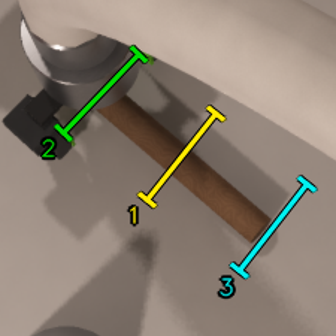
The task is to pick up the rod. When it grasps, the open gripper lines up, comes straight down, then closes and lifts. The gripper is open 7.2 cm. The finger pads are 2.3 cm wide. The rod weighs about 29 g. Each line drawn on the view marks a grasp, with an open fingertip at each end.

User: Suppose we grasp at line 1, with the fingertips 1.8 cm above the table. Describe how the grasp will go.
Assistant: It slips out of the fingers as they lift.
